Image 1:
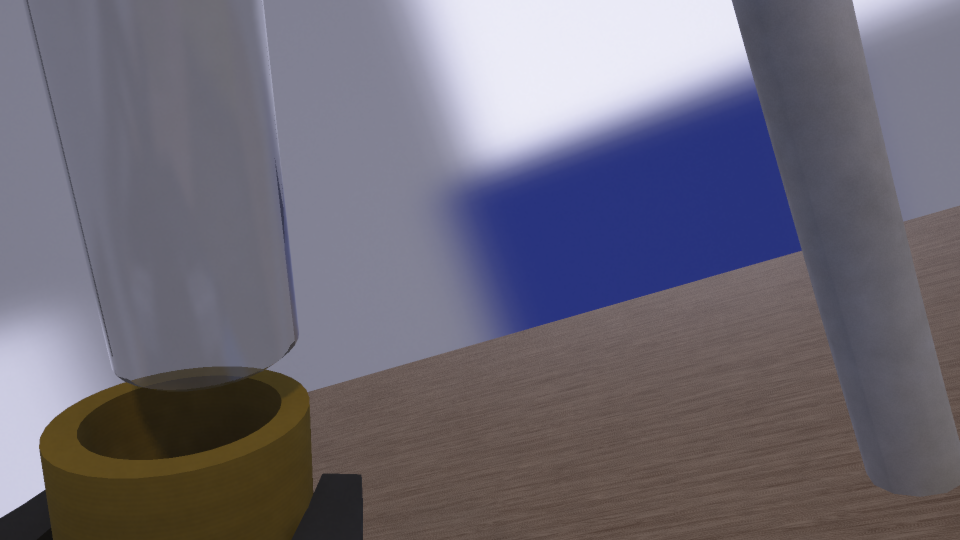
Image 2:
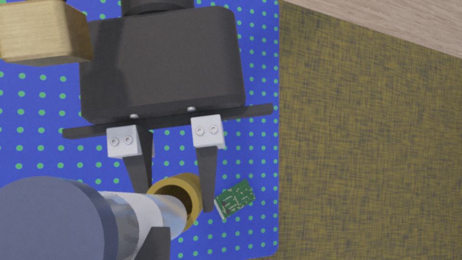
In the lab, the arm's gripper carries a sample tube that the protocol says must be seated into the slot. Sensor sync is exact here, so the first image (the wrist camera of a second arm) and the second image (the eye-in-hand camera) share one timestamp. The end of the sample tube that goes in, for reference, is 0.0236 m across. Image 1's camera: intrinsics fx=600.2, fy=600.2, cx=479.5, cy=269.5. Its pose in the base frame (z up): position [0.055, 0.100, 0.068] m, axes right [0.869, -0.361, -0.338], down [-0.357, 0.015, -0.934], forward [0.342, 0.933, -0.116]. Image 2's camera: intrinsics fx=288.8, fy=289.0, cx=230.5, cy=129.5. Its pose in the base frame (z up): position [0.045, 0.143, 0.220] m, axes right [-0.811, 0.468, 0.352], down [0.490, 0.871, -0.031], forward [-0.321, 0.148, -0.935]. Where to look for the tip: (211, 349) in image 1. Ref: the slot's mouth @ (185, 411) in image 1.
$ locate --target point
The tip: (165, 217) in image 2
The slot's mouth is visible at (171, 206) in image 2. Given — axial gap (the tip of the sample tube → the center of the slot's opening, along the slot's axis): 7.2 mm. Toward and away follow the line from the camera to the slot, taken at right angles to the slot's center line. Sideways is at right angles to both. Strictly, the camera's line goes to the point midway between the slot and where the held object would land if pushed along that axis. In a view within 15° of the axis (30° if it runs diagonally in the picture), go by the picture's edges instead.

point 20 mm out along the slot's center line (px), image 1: (172, 265)
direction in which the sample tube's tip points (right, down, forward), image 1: [-0.01, 0.93, 0.37]
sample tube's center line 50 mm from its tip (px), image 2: (132, 226)
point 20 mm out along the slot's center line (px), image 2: (161, 213)
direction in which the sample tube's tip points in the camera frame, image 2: [0.03, 0.23, 0.97]
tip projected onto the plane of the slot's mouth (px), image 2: (168, 214)
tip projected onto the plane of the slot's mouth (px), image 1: (214, 397)
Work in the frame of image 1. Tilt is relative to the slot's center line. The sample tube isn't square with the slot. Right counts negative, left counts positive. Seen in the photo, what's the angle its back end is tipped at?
4°
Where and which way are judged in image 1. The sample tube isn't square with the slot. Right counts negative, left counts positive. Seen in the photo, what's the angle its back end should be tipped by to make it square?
-4°
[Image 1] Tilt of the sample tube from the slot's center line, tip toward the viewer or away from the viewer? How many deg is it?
away, 7 degrees
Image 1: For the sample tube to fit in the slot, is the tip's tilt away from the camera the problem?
Yes
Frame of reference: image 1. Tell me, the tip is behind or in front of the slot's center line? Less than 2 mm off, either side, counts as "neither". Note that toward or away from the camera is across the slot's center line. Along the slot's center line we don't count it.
behind
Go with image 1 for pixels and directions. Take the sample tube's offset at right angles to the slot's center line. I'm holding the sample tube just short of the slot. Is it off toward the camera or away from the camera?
It's off away from the camera.
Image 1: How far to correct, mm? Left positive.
4 mm
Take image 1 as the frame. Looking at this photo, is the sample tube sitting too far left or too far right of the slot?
It's sitting too far right.
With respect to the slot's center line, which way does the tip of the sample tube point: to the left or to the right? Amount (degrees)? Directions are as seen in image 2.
0 degrees
